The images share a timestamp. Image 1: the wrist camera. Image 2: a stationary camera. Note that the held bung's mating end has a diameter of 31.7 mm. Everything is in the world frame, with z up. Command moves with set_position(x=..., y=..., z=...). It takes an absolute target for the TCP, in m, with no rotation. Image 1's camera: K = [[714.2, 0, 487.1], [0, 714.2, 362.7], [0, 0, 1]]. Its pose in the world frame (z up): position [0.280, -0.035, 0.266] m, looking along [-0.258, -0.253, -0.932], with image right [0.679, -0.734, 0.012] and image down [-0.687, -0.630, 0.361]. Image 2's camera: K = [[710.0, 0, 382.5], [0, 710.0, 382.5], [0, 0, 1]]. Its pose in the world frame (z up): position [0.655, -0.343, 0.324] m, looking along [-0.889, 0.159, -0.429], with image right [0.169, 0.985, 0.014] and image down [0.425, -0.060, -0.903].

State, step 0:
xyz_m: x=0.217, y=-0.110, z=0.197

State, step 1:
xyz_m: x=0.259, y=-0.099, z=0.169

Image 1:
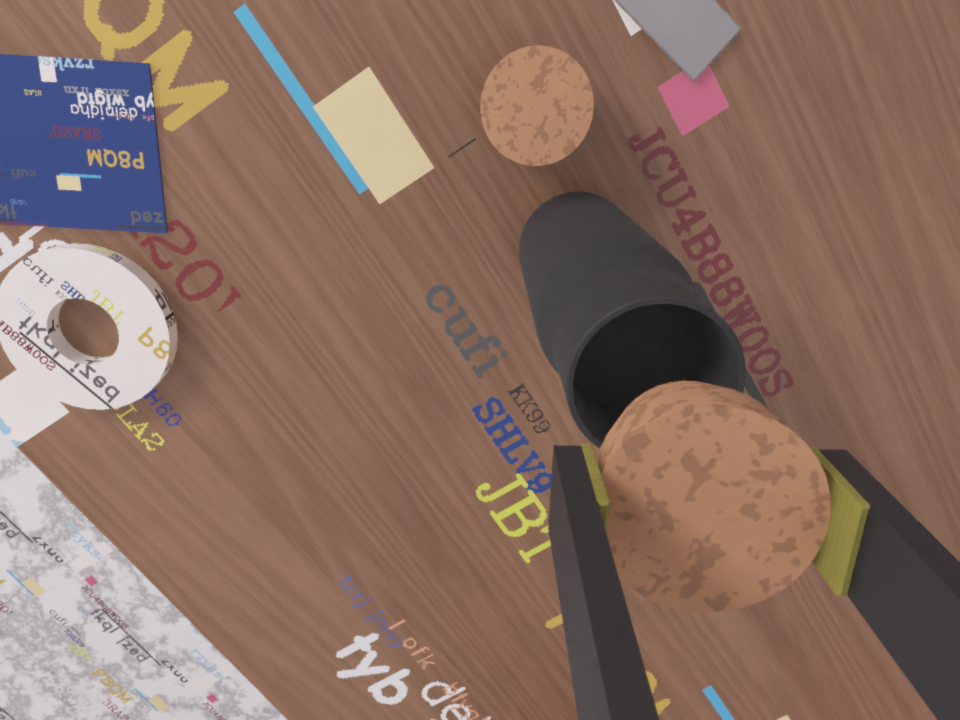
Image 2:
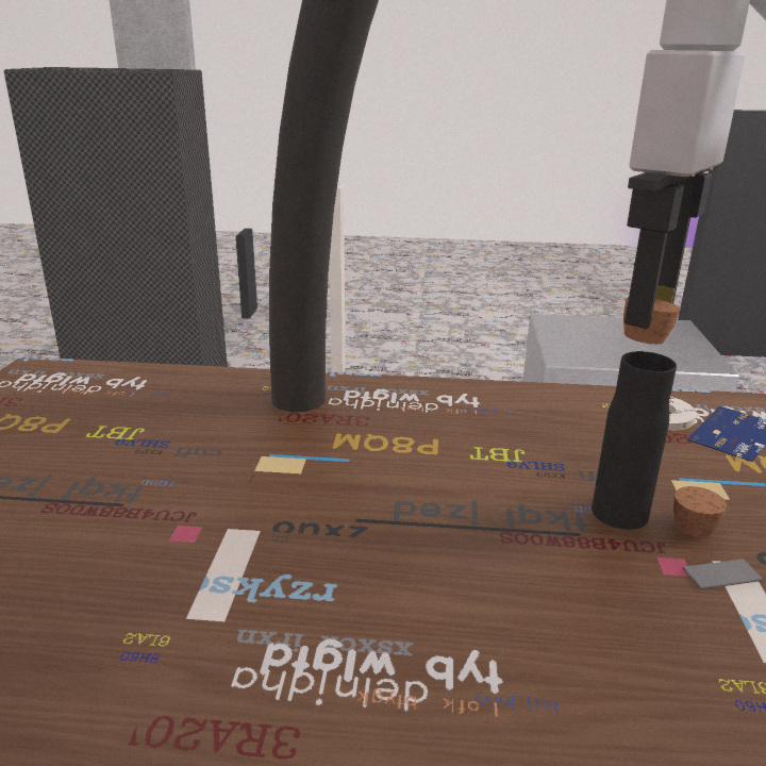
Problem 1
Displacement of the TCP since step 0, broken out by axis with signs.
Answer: x=0.042, y=0.011, z=-0.028
